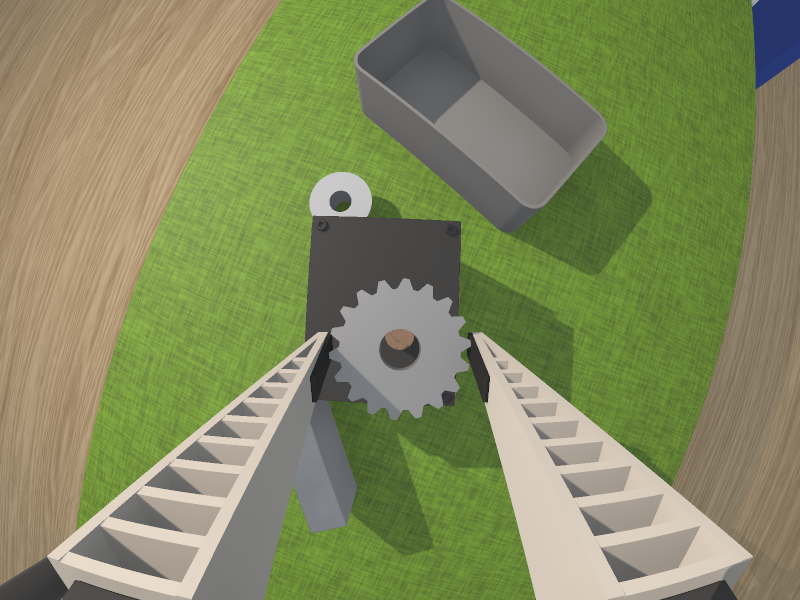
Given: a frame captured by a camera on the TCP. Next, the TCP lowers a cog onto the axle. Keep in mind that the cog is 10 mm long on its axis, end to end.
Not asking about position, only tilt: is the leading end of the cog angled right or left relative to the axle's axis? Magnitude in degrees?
0.1° left
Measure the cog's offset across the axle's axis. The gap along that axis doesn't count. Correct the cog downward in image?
No
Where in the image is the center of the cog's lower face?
[399, 348]
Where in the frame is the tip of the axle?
[399, 335]
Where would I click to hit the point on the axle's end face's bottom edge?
[399, 349]
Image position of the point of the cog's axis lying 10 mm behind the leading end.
[400, 349]
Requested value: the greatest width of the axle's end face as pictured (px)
29
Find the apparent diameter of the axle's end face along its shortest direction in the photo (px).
29
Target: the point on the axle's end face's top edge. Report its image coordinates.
[399, 320]
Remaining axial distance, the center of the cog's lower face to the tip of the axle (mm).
Hard to tell from nearly end-on: probably 15 to 35 mm. A side view would settle it.
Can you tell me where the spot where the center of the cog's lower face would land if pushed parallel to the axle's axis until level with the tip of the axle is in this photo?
[399, 346]
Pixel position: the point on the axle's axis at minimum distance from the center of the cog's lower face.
[399, 335]
